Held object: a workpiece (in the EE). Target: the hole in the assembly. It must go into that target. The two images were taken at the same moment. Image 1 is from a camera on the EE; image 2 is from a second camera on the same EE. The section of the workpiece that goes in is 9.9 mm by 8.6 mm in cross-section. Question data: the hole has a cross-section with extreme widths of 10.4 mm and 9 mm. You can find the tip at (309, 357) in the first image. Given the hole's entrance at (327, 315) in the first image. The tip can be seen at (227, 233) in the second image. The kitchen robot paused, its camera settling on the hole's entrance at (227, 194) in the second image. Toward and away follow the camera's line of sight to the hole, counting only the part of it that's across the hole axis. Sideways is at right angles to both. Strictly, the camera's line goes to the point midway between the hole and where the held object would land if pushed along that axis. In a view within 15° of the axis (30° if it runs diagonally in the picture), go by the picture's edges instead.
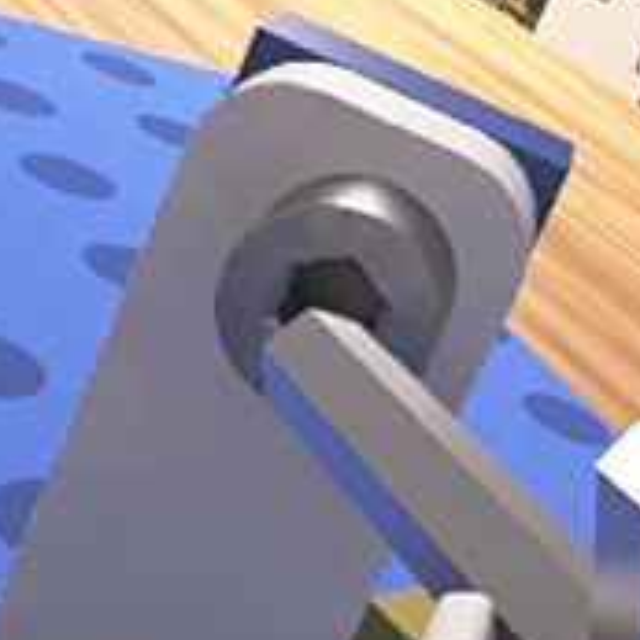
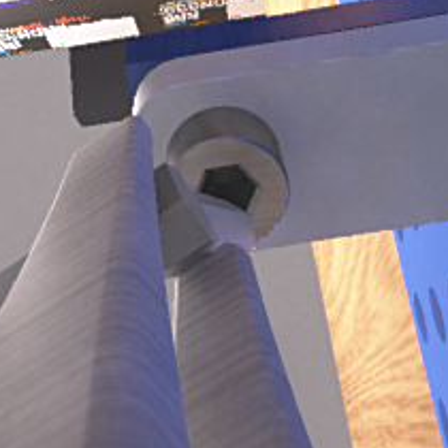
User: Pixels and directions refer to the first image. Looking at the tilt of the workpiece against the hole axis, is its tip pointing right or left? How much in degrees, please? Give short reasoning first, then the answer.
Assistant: Tip at (309, 357)
30 mm back along its center line: (473, 534)
If it were straight, that would be at (214, 511)
The difference has a component of 236.6 px right
At about 14.61 px/mm, that's 236.6 / 14.61 = 16.2 mm
Its back end leans asin(16.2 / 30) = 33° that way, so its tip points left
Answer: left, 33°

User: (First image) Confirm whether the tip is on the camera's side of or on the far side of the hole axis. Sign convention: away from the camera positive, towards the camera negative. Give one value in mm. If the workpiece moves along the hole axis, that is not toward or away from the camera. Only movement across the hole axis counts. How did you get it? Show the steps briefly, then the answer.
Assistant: The first image: tip at (309, 357), hole at (327, 315)
The second image: tip at (227, 233), hole at (227, 194)
Let g be the gap along the axis, d the offset away from the first image's camera, and s the offset to the right in the first image
s ≈ 0.6 mm
In the first image it looks 3.9 mm out along the axis: 0.37 g + 0.93 d = 3.9
In the second image it looks 5.9 mm out along the axis: 0.5 g + 0.07 d - 0.86 s = 5.9
Solving: g = 13.0 mm, d = -1.0 mm
Answer: -1.0
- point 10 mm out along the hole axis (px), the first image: (305, 351)
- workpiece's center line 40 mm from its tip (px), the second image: (178, 230)
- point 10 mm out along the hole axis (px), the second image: (231, 226)
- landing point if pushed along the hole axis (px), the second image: (222, 191)
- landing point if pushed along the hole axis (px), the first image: (337, 311)

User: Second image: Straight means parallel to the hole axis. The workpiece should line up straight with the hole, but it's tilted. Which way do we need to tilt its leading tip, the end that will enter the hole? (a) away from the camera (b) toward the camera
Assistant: b

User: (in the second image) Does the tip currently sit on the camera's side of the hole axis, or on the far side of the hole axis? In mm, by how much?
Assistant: camera's side, 0.6 mm
